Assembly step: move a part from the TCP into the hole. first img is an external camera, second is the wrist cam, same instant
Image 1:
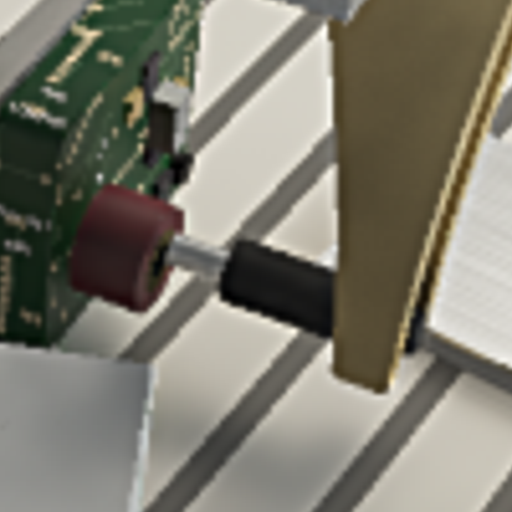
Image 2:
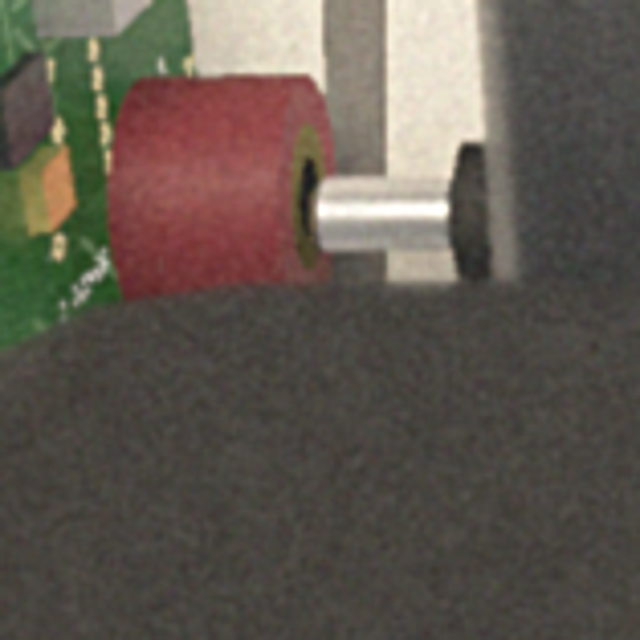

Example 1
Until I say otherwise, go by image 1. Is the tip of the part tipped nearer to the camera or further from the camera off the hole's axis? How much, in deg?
further, 1 degree

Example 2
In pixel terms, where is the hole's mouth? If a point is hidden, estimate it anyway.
[160, 261]

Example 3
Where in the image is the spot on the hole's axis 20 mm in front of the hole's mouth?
[274, 302]

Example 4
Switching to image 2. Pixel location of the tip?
[315, 214]

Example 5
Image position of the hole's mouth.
[308, 197]

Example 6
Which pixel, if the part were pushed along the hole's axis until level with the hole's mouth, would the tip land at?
[299, 215]

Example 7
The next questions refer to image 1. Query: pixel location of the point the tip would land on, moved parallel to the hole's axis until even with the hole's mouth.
[161, 245]

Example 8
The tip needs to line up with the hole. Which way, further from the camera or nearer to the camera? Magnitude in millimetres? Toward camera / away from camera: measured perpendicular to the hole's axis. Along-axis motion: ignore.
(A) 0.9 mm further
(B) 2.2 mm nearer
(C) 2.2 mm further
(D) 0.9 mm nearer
C

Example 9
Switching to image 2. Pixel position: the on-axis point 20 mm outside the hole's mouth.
[573, 193]

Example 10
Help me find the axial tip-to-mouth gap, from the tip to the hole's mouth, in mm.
1.2 mm

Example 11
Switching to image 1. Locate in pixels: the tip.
[168, 247]

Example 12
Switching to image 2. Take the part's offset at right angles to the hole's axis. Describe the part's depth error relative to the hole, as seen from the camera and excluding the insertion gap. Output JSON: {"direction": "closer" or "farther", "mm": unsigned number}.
{"direction": "closer", "mm": 3.1}

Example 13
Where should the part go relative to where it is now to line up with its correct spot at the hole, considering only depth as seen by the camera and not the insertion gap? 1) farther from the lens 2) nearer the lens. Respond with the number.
1
